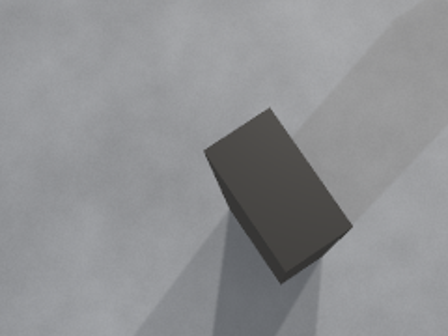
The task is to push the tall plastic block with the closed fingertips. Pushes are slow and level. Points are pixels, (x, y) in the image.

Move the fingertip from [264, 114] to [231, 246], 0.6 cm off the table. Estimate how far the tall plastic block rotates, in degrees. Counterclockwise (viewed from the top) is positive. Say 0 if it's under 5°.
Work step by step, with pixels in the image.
In the image, it goes mostly down.
The center of mass is at [276, 215]. Projected to the push's height, it's at [275, 230].
The push's line passes left of the center of mass.
Pushing down, left of the center of mass, turns it counterclockwise.
Answer: 34
